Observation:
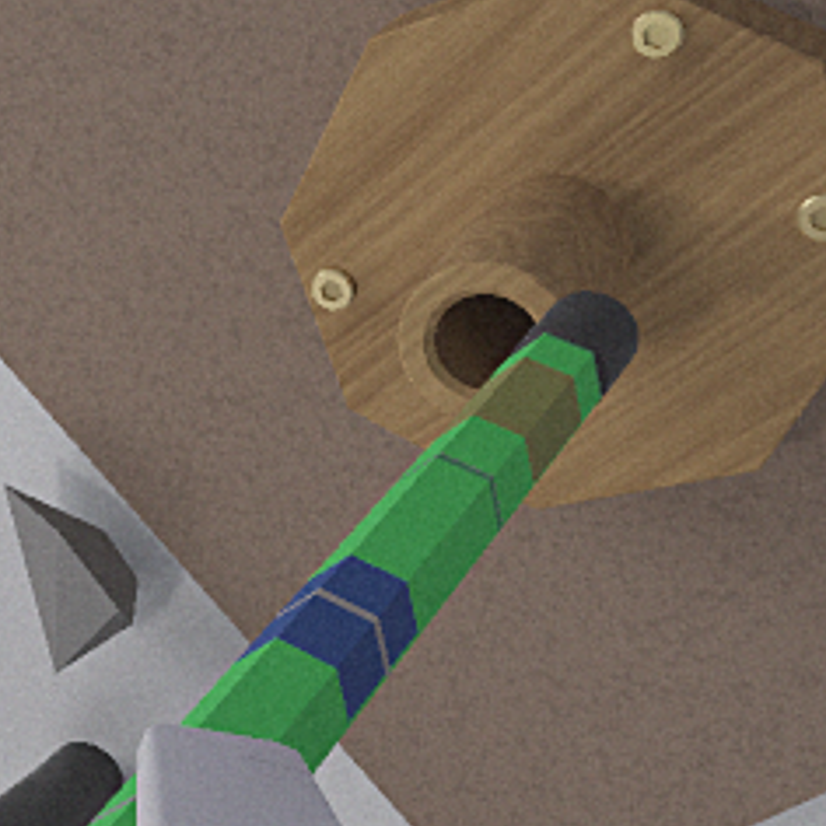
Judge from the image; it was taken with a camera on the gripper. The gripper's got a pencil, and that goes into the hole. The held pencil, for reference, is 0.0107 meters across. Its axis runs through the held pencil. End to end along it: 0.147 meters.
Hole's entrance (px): [485, 346]
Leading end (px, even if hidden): [592, 331]
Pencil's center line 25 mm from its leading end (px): [525, 412]
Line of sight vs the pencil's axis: 26 degrees
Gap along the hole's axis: 0.6 mm
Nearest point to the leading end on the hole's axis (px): [484, 347]
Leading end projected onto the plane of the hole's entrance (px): [593, 329]
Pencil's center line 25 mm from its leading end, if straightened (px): [549, 412]
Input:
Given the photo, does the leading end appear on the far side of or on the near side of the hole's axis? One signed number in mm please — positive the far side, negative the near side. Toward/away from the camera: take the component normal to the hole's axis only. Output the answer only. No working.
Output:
-8.0
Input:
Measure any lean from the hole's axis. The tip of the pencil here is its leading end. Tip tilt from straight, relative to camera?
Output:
3° toward the camera.
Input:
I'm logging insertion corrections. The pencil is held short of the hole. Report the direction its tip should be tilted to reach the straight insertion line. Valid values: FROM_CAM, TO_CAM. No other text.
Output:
FROM_CAM
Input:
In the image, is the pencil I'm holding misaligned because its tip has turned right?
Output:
Yes
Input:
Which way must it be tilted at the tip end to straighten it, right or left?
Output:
left
